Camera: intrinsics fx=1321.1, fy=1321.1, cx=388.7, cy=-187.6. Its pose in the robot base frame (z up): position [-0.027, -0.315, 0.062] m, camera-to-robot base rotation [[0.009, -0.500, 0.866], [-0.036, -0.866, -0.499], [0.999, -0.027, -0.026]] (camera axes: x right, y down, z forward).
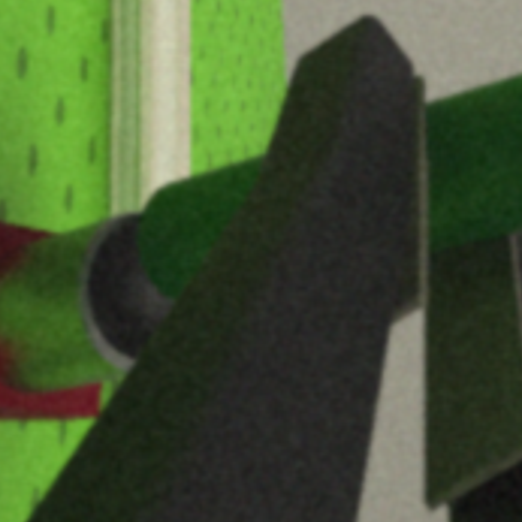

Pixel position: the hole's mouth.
[143, 289]
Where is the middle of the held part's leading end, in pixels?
[186, 240]
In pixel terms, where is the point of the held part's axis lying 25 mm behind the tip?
[321, 205]
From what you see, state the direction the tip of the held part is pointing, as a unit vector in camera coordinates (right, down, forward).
[-0.72, 0.36, 0.59]
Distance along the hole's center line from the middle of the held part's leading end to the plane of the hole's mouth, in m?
0.002 m
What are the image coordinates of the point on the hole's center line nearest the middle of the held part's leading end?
[152, 287]
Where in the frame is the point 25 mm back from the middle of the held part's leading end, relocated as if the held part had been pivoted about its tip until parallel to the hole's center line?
[319, 202]
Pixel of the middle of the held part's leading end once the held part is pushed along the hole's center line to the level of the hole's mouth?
[177, 243]
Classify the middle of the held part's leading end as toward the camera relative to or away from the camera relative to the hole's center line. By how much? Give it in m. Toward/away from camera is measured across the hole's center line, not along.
0.007 m away
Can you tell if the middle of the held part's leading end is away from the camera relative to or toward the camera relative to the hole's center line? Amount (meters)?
0.007 m away
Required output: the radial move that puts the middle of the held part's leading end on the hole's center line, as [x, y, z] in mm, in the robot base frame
[-7.3, 0.0, -3.2]
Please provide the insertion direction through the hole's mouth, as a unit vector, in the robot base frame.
[0.32, -0.59, -0.74]
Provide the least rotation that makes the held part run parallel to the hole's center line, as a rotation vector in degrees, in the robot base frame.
[-1, 0, 0]
